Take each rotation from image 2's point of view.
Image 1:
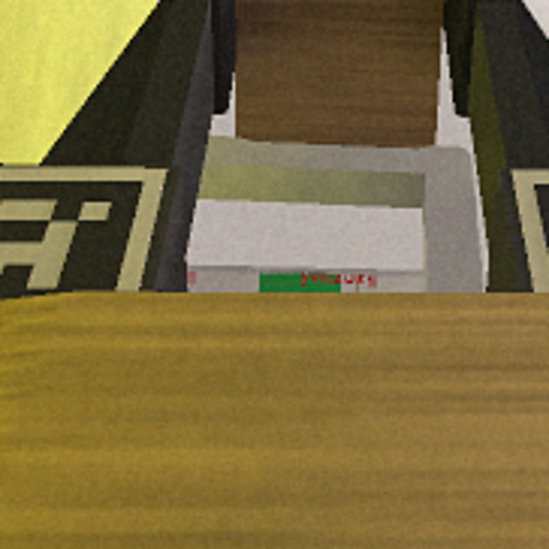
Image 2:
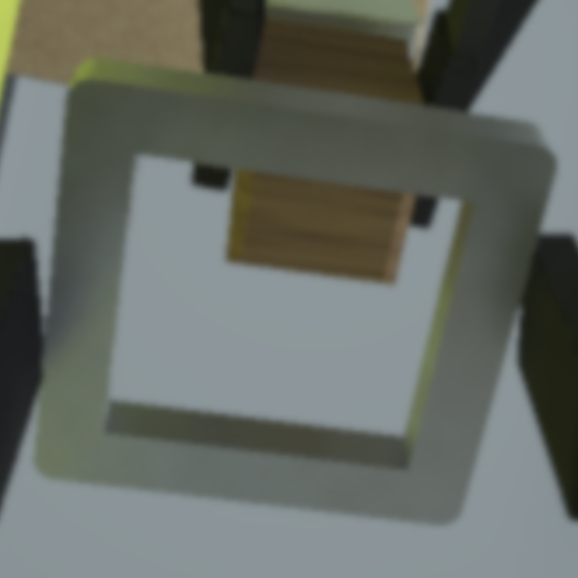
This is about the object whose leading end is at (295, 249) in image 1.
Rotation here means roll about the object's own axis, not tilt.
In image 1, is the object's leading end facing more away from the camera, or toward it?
toward
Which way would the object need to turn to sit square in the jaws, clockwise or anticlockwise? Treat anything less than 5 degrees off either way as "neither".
anticlockwise
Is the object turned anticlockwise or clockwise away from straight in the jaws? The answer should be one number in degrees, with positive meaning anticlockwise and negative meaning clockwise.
-9
